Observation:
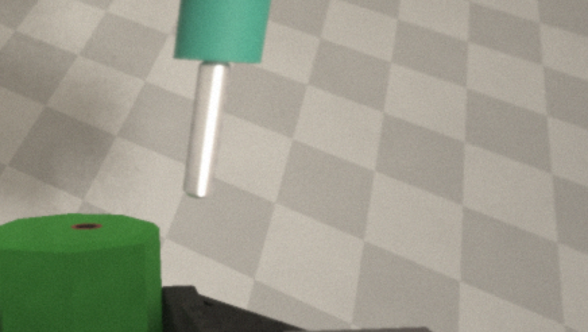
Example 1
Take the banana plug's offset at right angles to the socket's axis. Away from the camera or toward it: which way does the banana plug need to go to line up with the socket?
away

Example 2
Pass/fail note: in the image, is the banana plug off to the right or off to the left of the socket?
Off to the right

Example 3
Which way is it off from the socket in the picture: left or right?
Right

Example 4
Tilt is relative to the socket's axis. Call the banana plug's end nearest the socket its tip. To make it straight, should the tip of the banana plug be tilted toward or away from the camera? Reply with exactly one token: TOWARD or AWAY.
TOWARD

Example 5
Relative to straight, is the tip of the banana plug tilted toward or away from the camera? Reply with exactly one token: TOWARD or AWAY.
AWAY

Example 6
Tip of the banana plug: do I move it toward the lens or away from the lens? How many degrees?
Toward the lens, 10°

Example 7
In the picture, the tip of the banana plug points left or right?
left
